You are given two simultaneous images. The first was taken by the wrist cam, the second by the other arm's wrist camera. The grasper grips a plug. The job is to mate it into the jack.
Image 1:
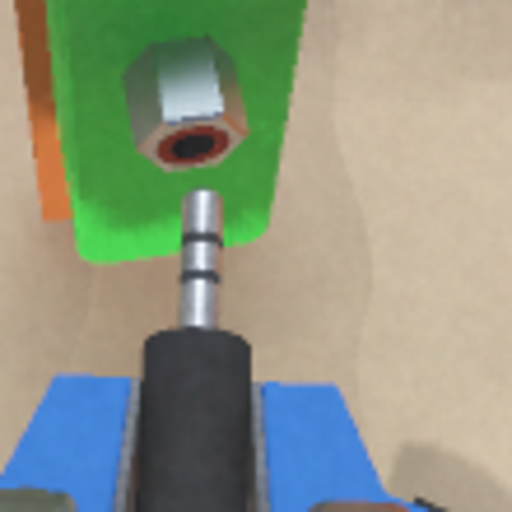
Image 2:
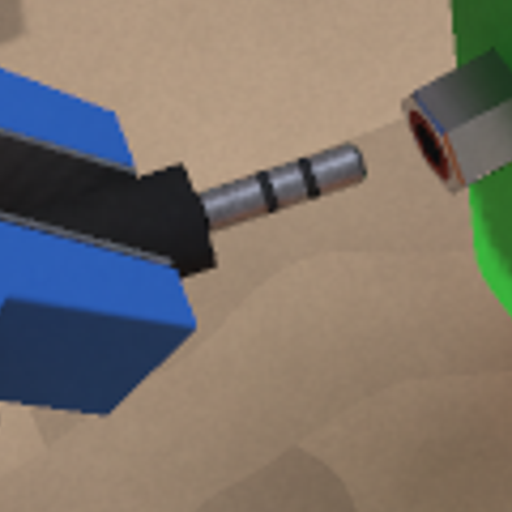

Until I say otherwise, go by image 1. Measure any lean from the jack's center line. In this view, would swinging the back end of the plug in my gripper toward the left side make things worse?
Yes
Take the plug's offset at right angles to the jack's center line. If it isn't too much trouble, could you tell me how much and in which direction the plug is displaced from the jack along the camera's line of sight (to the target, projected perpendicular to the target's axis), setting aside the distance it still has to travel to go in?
2.4 mm toward the camera
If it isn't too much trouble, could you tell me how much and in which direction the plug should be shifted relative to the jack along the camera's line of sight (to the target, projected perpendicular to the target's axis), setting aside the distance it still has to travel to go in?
2.4 mm away from the camera
